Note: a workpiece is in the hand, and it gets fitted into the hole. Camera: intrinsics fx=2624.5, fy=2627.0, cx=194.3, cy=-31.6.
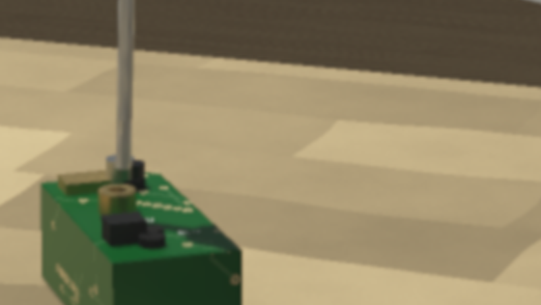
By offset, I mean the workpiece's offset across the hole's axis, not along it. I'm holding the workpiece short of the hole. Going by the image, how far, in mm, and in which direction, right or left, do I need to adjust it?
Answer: 1.3 mm, left
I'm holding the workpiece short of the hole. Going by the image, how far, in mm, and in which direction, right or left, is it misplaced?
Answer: 1.3 mm, right
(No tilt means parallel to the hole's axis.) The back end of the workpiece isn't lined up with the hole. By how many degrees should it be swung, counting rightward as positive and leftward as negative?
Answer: -2°
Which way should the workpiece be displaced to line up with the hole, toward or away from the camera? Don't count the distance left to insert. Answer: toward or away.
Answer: away
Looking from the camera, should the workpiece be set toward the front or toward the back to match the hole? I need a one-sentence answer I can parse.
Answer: It should be set toward the back.
